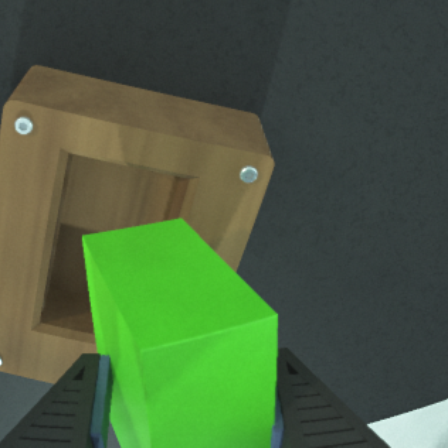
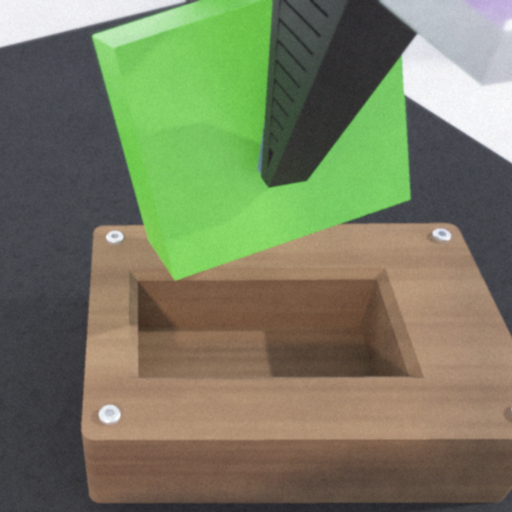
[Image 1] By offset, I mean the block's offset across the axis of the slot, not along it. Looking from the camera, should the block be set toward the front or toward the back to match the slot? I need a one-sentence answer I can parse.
It should be set toward the front.
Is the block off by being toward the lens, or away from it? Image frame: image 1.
Away from the lens, 1.1 mm.
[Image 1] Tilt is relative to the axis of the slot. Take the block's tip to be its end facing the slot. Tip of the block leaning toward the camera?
No
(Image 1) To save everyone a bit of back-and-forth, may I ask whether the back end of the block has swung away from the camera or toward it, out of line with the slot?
Toward
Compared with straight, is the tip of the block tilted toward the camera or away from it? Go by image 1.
The tip is tilted 13° away from the camera.
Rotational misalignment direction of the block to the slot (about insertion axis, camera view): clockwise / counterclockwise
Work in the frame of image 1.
counterclockwise
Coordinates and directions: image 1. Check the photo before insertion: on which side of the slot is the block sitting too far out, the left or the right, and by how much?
The right, 9.9 mm
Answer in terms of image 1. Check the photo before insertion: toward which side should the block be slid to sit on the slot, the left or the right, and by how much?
The left, 9.9 mm
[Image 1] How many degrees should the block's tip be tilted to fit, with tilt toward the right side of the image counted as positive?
18°
